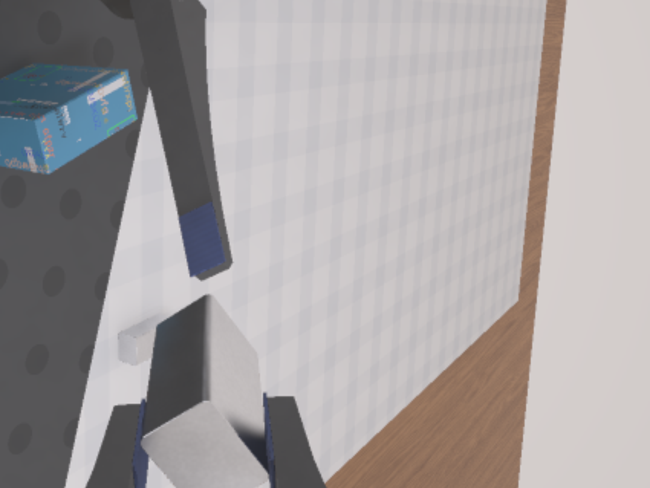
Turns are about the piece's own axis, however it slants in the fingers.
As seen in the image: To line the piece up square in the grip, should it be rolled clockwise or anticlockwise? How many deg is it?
clockwise, 31.2°
